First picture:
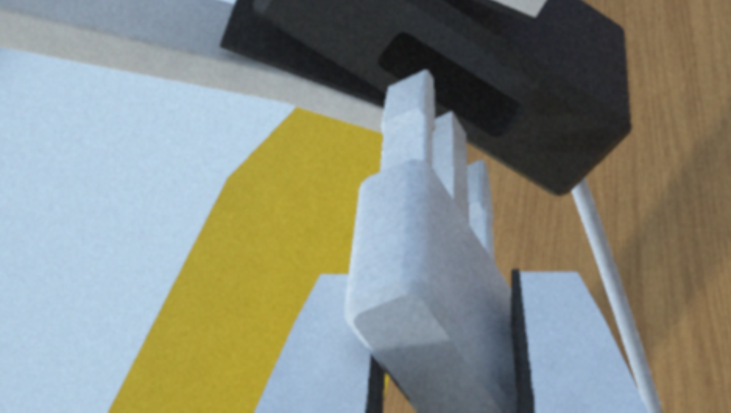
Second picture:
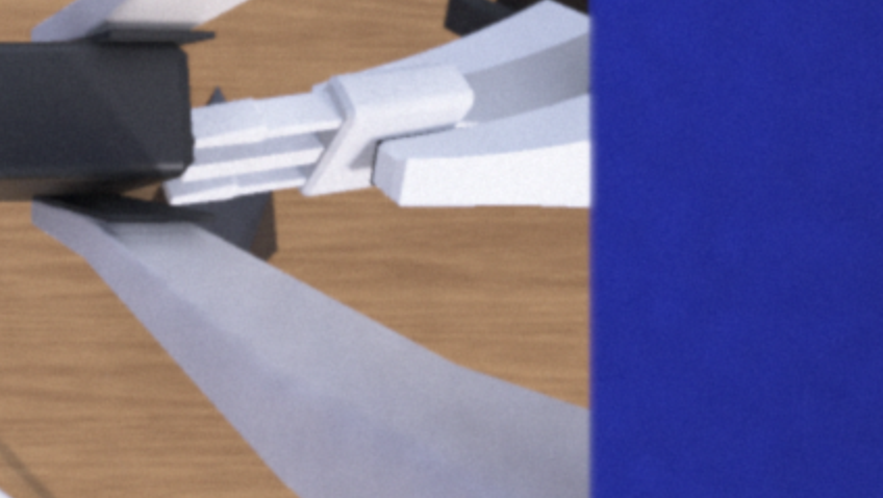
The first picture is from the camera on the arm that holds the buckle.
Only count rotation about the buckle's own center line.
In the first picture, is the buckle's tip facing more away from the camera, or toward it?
away
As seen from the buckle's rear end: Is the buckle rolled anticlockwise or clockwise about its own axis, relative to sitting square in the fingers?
anticlockwise
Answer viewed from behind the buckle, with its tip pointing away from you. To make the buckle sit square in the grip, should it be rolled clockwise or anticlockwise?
clockwise
